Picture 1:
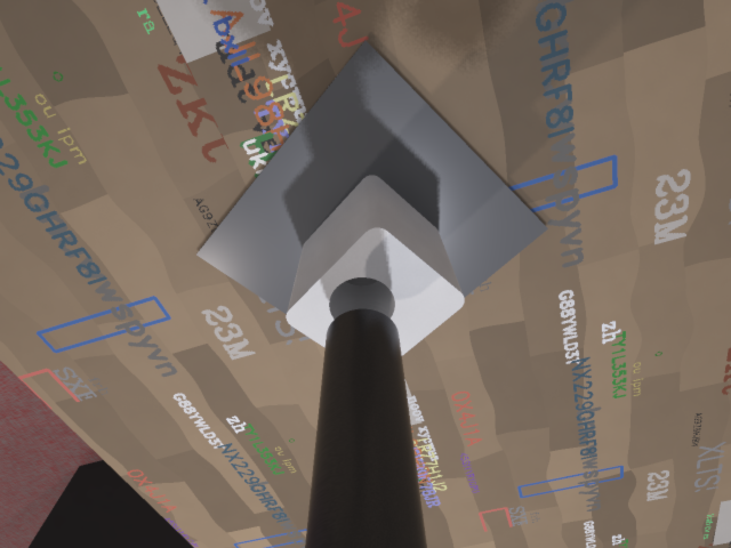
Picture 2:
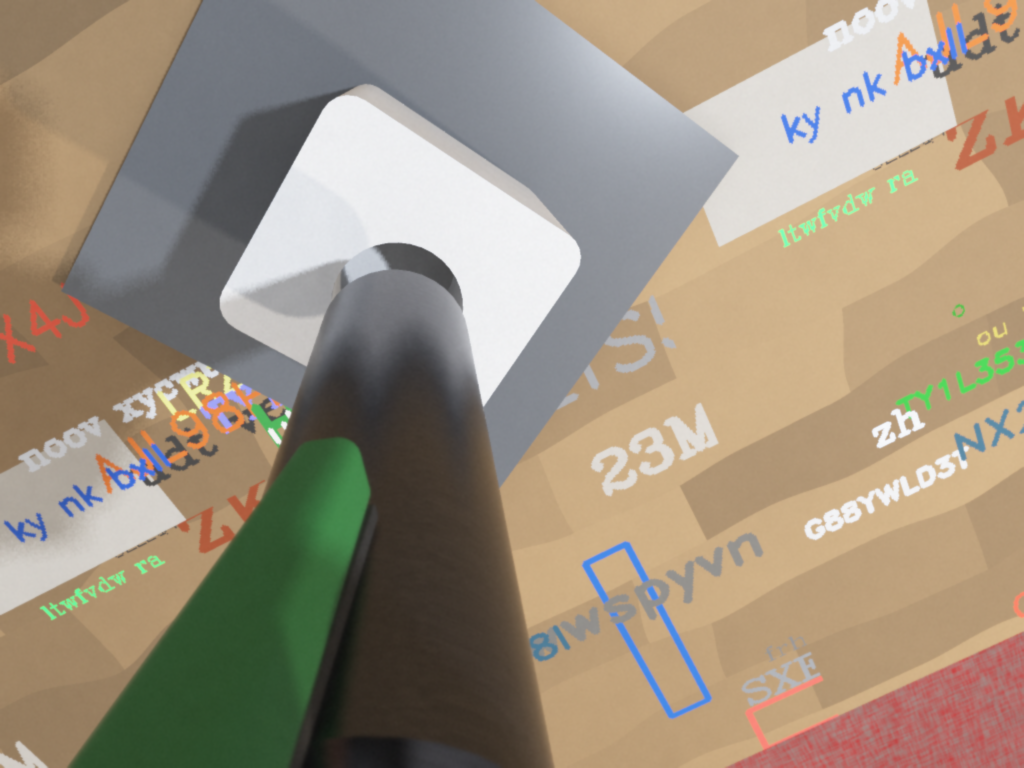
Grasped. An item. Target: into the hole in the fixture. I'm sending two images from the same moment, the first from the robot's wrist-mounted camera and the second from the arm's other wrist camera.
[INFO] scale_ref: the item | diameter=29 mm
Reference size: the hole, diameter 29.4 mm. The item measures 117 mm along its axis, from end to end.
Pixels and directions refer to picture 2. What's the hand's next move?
It's lined up and straight, so guide it straight in.
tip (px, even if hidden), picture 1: x=362, y=335
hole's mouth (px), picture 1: x=362, y=305
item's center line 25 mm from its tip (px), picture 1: x=363, y=380
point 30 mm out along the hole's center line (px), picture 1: x=362, y=350
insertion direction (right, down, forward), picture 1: [-0.02, -0.51, 0.86]
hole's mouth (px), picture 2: x=397, y=307
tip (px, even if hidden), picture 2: x=395, y=338
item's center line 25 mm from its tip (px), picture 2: x=392, y=386
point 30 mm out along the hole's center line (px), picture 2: x=394, y=353
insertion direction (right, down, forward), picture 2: [-0.11, -0.38, 0.92]
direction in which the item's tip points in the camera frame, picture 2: [-0.11, -0.38, 0.92]
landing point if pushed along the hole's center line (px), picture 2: x=397, y=307
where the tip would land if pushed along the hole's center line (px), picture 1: x=362, y=305
